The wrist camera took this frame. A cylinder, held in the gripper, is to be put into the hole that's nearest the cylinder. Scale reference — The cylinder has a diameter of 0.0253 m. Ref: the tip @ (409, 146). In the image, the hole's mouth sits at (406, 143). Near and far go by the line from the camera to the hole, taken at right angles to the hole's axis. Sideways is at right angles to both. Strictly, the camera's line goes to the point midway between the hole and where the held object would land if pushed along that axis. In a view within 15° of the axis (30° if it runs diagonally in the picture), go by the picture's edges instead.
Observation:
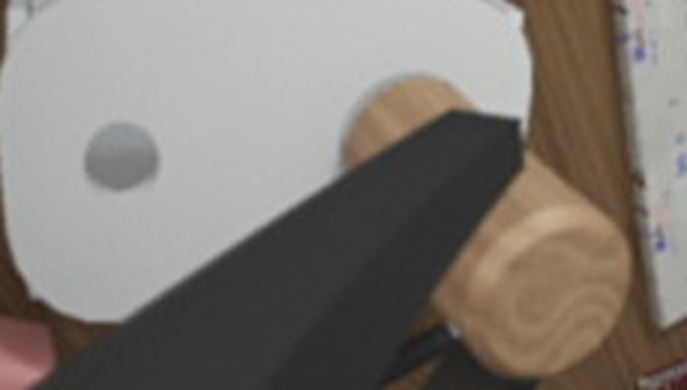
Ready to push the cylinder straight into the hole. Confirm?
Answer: Yes. It's lined up and straight, so slide it straight in.
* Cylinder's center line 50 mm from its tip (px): (547, 292)
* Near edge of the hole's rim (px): (363, 93)
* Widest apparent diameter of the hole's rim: 148 px
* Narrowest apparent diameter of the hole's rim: 126 px
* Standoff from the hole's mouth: 1.1 mm
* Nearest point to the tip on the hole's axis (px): (409, 146)
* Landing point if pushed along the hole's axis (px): (407, 143)
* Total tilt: 0°
